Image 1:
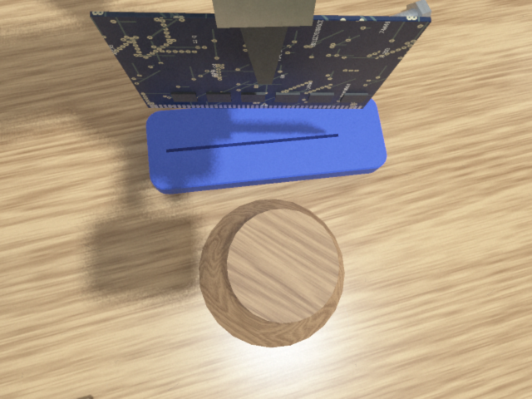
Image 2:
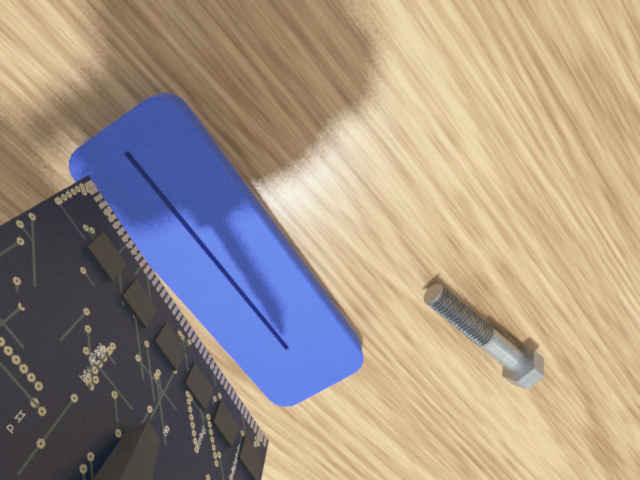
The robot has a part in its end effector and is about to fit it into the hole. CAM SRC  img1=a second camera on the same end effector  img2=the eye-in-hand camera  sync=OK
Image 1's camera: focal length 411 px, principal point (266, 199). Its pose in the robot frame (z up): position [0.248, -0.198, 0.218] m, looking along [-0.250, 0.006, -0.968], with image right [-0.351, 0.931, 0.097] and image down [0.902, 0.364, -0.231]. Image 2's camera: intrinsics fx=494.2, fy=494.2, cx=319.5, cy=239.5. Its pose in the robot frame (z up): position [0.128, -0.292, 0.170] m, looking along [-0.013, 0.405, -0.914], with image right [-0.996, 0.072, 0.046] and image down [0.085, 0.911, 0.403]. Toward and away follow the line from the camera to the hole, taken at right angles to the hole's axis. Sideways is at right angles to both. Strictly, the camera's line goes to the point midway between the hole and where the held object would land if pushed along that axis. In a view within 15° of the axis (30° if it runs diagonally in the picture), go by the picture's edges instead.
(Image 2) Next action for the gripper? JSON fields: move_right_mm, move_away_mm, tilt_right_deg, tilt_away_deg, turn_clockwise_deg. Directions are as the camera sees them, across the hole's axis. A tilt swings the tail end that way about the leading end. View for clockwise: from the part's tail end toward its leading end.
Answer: {"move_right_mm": 1.6, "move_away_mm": 1.1, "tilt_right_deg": 5, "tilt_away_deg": -2, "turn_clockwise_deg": -6}
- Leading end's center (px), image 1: (257, 106)
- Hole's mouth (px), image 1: (254, 142)
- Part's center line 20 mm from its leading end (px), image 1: (258, 88)
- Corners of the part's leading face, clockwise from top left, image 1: (154, 104), (357, 105), (357, 109), (154, 108)
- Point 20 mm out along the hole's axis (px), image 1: (257, 128)
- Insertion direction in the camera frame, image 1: [-0.10, 0.23, 0.97]
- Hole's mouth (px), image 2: (214, 260)
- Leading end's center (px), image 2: (186, 323)
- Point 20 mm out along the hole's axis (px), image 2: (205, 286)
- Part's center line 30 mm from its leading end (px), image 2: (147, 396)
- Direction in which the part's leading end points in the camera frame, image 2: [0.06, -0.40, 0.92]
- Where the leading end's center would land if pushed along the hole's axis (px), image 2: (211, 256)
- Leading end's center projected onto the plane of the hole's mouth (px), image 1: (250, 143)
